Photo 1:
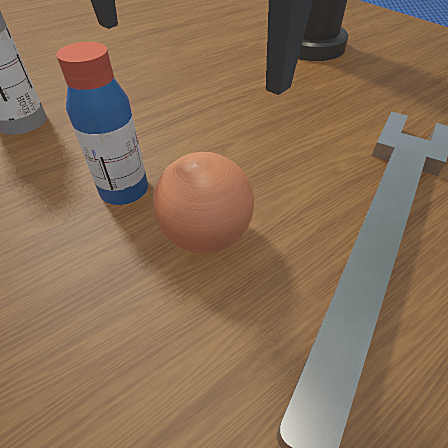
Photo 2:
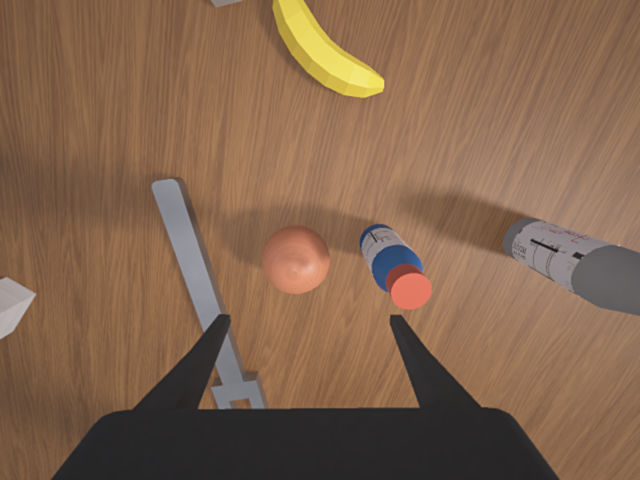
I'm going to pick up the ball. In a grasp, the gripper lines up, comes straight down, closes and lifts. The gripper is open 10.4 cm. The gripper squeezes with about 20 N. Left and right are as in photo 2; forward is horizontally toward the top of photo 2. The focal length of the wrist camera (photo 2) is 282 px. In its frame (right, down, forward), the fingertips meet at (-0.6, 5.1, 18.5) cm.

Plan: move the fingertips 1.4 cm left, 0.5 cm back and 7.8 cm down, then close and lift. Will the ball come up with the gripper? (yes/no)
yes

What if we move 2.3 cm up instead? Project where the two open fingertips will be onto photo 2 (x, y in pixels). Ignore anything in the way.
(219, 341) and (399, 341)

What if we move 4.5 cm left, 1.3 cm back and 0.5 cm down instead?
(167, 331) and (321, 331)

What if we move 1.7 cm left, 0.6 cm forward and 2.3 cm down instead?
(214, 292) and (358, 292)

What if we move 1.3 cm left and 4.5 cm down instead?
(230, 285) and (359, 286)

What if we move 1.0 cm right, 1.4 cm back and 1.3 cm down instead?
(251, 324) and (397, 324)

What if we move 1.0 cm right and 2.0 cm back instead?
(248, 343) and (401, 343)

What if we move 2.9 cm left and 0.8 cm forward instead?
(183, 308) and (346, 308)

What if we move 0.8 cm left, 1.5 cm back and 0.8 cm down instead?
(224, 329) and (373, 329)
